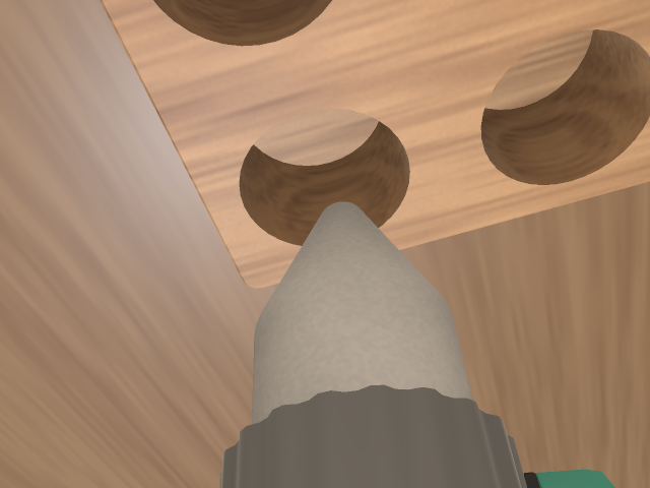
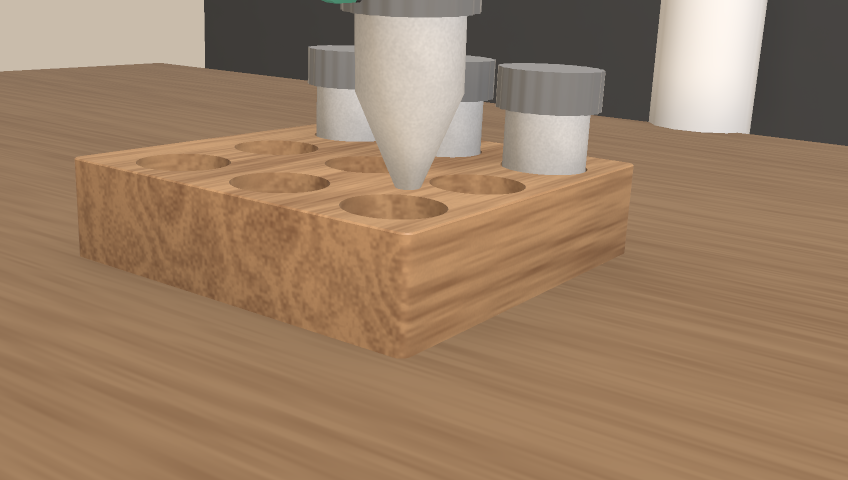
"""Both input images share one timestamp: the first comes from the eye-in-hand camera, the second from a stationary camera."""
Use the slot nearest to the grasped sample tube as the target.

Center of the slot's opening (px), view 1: (325, 183)
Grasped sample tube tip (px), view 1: (341, 217)
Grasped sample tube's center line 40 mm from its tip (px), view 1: (365, 444)
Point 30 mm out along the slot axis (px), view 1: (350, 321)
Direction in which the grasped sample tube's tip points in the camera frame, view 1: [-0.05, -0.68, 0.73]
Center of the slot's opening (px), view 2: (393, 206)
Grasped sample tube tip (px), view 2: (407, 186)
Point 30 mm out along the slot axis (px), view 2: (398, 87)
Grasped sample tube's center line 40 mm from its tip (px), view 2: (410, 24)
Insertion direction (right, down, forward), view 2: [-0.04, 0.96, 0.27]
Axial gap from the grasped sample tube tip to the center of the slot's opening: 5.5 mm
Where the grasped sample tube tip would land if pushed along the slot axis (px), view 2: (407, 207)
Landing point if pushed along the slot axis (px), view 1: (337, 196)
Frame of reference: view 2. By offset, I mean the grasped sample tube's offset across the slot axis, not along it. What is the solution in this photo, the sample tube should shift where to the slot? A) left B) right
A
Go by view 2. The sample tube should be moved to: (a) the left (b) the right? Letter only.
a
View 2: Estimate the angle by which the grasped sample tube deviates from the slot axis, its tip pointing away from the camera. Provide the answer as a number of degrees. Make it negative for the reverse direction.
+4
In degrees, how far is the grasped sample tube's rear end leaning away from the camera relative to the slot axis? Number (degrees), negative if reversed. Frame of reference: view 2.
-4
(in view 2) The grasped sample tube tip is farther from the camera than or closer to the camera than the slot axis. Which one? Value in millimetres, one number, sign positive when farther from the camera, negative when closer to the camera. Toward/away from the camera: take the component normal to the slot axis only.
-1.0
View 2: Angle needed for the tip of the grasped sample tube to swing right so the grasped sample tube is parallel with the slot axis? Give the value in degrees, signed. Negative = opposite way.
-1
